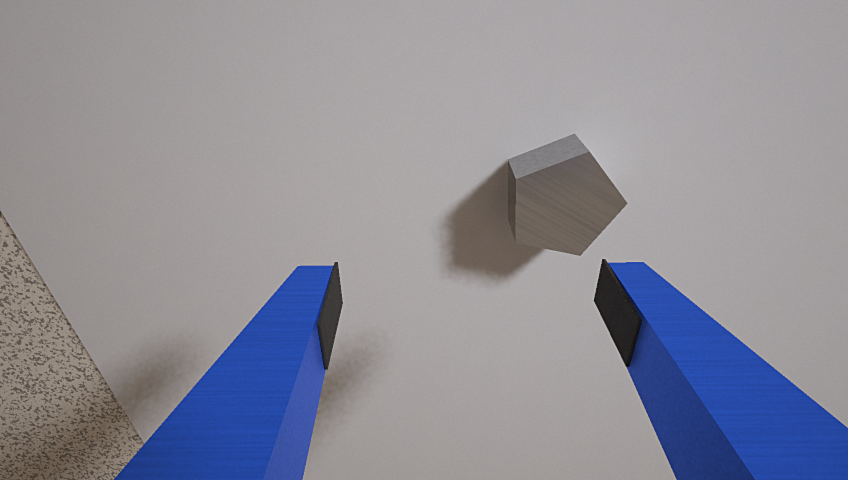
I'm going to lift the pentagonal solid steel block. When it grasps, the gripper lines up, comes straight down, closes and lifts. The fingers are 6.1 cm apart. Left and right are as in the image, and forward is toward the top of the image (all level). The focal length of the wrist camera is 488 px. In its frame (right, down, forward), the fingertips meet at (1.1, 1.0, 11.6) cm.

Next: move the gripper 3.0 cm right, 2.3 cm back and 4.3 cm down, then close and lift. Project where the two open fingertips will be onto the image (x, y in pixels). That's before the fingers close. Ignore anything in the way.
(454, 263) and (636, 262)

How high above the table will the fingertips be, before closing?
1.1 cm

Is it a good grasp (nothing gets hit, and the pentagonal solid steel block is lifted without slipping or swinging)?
No.

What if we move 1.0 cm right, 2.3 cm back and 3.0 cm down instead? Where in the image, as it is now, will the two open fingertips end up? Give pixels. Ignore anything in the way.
(391, 286) and (585, 284)

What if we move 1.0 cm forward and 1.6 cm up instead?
(324, 288) and (632, 285)
